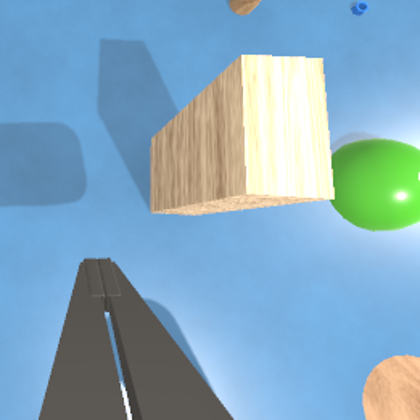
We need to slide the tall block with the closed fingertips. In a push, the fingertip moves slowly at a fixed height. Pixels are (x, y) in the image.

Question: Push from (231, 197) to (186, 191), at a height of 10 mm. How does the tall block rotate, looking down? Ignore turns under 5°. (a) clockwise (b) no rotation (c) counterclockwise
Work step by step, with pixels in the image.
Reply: In the image, it goes mostly left.
The center of mass is at (210, 158). Projected to the push's height, it's at (176, 174).
The push's line passes below the center of mass.
Pushing left, below the center of mass, turns it clockwise.
Answer: a
